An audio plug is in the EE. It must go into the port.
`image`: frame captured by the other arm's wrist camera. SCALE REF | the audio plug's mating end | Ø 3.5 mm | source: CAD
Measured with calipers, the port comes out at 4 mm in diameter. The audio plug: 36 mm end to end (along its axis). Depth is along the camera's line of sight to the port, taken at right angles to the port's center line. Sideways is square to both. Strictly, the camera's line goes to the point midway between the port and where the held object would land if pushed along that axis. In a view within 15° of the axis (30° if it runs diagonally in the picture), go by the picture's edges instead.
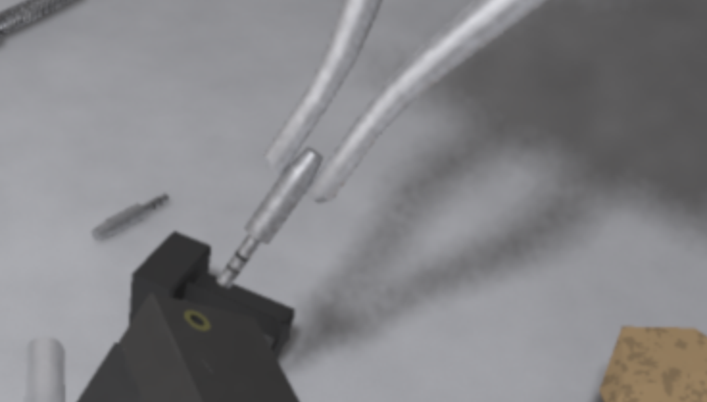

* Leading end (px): (222, 284)
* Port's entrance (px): (197, 320)
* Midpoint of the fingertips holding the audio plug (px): (293, 183)
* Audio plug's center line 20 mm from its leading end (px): (272, 212)
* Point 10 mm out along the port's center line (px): (219, 288)
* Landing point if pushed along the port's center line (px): (197, 320)
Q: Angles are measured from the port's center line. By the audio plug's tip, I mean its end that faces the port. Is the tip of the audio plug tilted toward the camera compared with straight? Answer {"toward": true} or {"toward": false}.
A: {"toward": true}
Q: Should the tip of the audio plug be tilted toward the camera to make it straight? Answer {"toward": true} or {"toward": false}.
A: {"toward": false}
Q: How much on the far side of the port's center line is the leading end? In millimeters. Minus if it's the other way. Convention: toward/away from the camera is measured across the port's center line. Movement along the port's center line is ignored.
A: 0.2
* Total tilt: 7°
